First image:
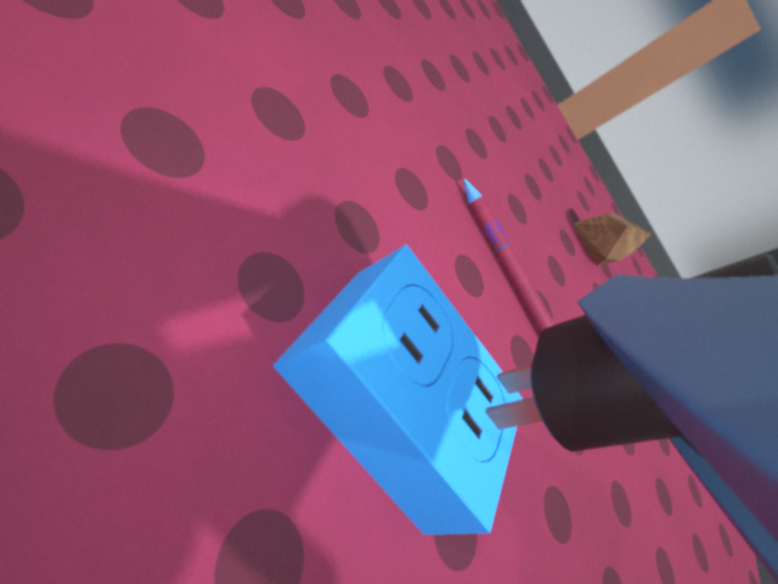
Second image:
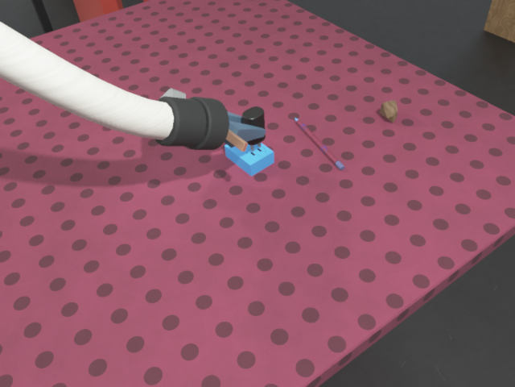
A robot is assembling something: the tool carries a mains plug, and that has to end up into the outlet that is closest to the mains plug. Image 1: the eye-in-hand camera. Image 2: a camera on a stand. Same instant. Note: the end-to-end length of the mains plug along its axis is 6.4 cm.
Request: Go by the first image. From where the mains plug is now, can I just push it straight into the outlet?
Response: Yes. It's lined up and straight, so push it straight in.
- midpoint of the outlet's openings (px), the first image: (478, 406)
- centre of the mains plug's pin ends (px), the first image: (497, 400)
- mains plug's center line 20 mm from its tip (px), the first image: (569, 383)
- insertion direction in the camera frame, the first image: [-0.69, 0.37, 0.62]
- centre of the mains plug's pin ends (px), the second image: (255, 148)
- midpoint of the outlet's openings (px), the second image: (256, 151)
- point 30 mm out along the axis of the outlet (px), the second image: (255, 135)
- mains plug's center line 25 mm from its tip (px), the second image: (254, 134)
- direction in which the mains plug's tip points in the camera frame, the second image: [0.05, 0.70, 0.71]
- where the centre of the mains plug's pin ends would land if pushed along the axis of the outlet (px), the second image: (256, 151)
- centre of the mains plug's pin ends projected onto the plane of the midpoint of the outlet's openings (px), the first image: (477, 405)
